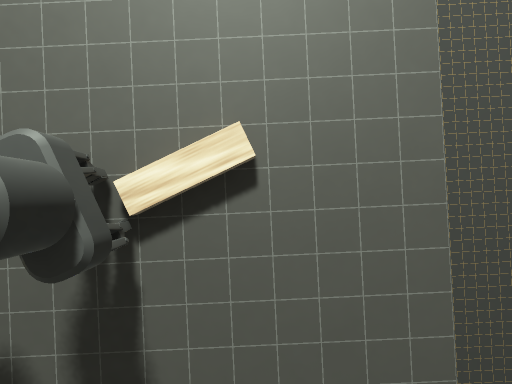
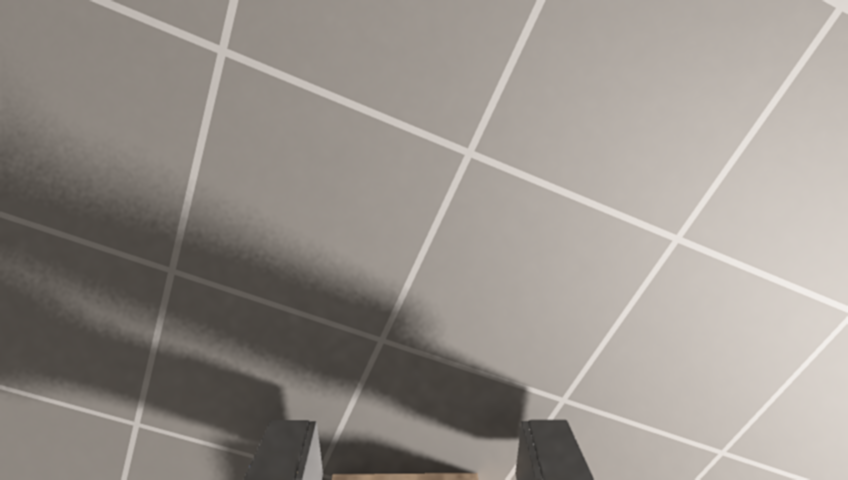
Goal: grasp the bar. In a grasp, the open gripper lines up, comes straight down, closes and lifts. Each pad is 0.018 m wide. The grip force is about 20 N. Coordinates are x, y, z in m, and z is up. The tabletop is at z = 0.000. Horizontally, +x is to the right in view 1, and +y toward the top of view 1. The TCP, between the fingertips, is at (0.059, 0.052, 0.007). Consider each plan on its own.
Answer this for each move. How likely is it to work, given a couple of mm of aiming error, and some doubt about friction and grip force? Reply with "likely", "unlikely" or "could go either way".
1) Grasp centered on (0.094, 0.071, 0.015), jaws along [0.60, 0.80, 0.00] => unlikely
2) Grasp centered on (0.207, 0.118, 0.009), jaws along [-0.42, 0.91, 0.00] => likely
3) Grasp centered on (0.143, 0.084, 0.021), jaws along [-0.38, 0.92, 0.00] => could go either way
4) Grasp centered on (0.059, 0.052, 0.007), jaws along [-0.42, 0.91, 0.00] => unlikely
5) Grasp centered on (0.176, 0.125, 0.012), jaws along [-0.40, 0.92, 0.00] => unlikely
